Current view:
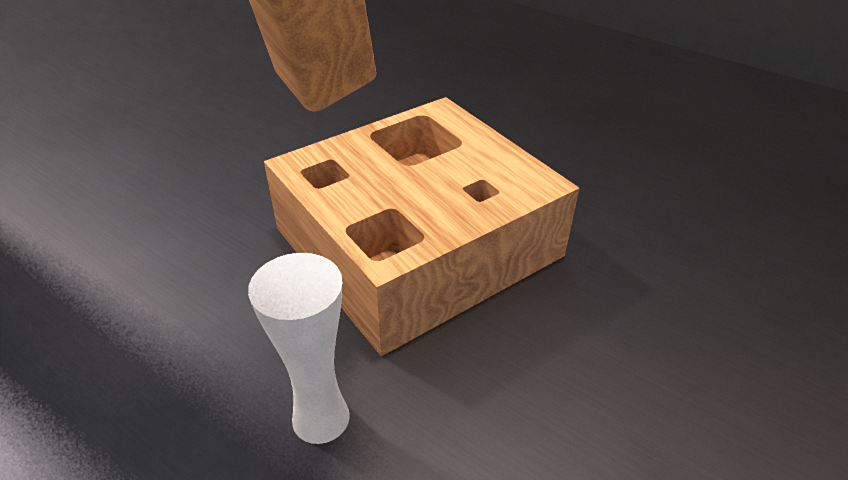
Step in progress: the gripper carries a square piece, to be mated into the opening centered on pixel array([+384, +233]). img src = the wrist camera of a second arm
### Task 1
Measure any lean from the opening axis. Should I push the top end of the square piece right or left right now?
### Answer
Right
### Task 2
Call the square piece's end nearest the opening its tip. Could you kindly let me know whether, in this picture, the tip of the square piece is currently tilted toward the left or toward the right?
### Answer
The tip is tilted toward the right.
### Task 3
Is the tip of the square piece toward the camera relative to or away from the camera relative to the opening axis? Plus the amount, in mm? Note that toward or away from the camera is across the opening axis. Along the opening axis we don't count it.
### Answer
Toward, 8 mm
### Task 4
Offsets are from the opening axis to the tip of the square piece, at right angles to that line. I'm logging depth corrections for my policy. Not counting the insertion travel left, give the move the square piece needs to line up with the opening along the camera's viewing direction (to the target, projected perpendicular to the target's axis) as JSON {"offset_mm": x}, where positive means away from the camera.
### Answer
{"offset_mm": 8}
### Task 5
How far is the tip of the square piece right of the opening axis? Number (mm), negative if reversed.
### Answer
-16
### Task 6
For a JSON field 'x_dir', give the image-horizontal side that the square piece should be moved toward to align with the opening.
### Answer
right
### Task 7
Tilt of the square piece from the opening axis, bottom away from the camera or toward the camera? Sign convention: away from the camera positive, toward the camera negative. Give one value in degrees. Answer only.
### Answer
21
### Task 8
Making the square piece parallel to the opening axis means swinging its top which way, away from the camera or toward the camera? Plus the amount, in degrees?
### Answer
Away, 21 degrees
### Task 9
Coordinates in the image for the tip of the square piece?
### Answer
(325, 70)
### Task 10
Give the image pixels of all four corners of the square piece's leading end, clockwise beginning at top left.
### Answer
(270, 64), (337, 28), (381, 75), (311, 115)
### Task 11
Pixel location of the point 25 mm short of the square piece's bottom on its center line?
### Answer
(307, 3)
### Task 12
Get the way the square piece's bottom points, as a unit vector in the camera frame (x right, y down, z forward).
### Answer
[0.04, 0.45, 0.89]
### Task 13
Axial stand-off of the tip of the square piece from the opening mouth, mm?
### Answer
73 mm
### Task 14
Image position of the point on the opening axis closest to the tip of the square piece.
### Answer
(375, 55)
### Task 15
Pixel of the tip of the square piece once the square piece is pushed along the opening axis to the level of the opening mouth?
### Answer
(344, 250)
